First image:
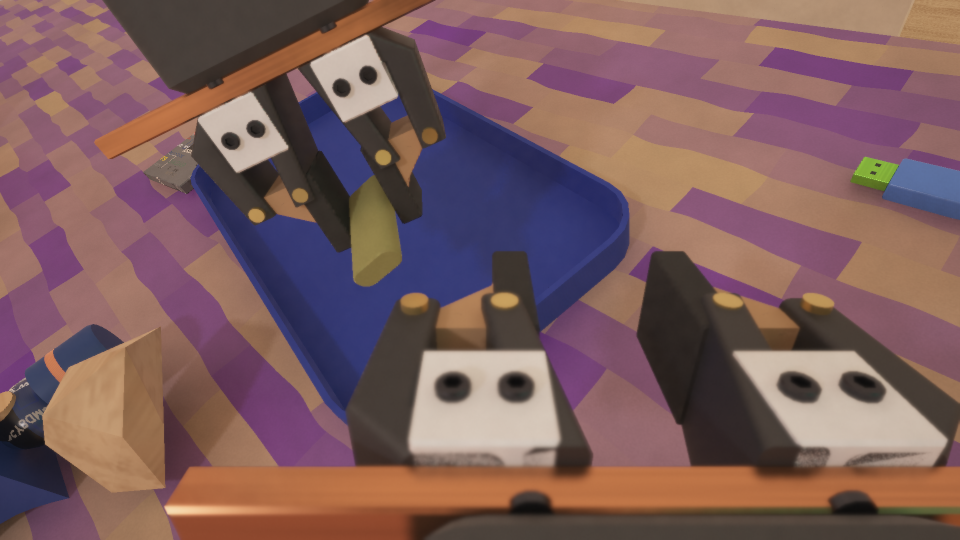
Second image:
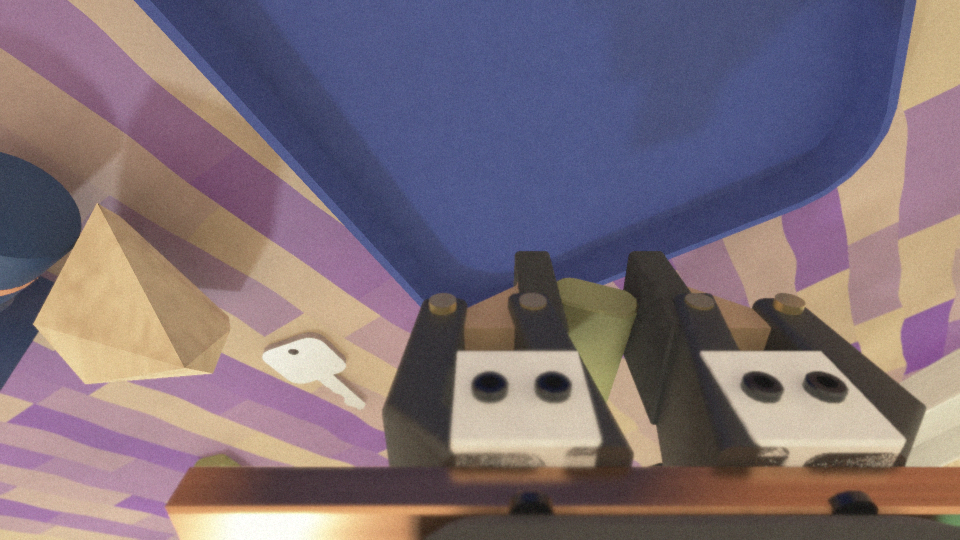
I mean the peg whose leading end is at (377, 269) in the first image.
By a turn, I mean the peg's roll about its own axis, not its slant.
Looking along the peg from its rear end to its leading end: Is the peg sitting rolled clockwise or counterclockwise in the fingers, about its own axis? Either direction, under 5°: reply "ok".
clockwise
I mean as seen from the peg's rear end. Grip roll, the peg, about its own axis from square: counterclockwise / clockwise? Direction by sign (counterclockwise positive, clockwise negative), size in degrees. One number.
-20
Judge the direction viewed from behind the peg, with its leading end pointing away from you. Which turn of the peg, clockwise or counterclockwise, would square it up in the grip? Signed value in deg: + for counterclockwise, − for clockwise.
20
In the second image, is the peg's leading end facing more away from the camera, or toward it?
away
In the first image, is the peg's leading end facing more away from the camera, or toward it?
toward
